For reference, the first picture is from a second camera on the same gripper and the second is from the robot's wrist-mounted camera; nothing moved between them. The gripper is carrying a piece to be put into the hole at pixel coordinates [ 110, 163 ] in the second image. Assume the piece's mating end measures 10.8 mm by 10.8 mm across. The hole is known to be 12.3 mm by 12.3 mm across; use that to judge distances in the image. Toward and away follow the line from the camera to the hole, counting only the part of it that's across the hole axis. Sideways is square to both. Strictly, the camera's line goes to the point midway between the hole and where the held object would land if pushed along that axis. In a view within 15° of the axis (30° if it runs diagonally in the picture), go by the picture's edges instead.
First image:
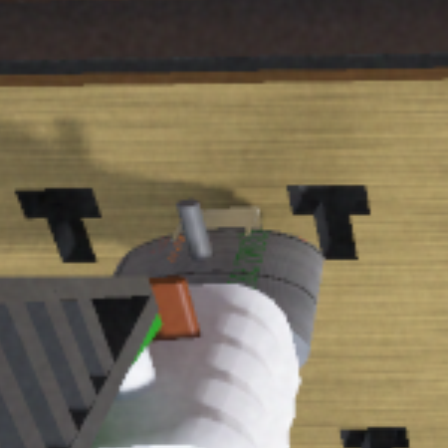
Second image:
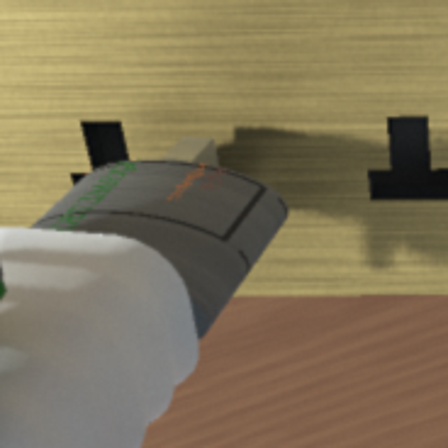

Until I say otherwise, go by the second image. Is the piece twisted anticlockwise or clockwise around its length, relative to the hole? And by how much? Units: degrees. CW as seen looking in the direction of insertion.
clockwise, 1°

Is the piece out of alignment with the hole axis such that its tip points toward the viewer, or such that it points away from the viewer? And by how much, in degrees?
toward, 7°

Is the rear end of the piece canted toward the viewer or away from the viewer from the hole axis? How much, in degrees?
away, 7°

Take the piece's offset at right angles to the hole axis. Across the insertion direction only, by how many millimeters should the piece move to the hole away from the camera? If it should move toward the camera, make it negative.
+9.7 mm

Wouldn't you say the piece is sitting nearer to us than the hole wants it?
Yes

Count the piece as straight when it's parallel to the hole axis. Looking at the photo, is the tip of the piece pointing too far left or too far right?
It's pointing too far right.

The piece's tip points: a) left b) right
b
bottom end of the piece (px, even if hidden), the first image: [230, 241]
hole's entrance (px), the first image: [333, 223]
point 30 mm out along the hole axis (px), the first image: [283, 315]
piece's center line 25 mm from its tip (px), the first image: [204, 316]
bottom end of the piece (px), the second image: [206, 173]
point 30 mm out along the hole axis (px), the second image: [40, 263]
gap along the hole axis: 5.2 mm
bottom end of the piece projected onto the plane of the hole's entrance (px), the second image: [214, 158]
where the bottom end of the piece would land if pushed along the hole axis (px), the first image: [240, 227]

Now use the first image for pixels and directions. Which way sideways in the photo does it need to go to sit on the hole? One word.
right

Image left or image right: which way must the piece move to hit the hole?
Image right
